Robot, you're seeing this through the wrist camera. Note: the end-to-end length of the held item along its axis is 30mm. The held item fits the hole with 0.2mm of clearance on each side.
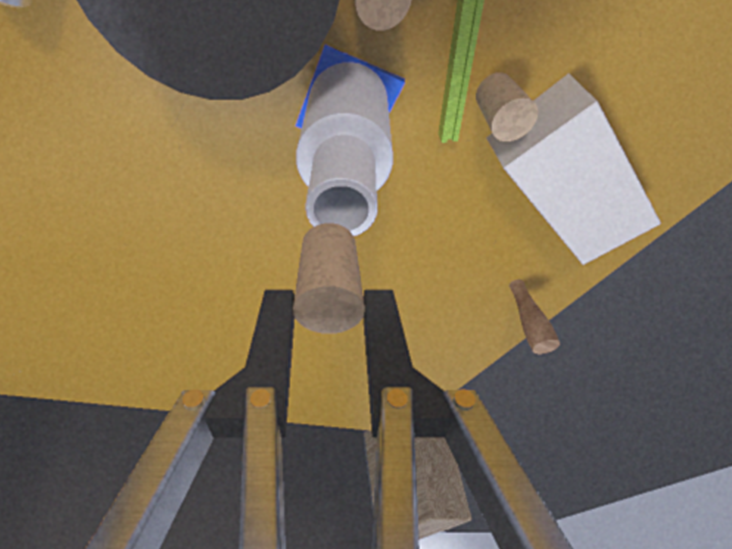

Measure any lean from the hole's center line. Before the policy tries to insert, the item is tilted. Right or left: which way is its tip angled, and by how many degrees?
Left, 3 degrees
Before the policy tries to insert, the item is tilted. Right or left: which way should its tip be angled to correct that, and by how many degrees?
Right, 3 degrees
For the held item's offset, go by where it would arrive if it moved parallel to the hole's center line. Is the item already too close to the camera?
No
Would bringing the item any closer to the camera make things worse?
No
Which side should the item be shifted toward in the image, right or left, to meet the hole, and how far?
Right, 3.3 mm
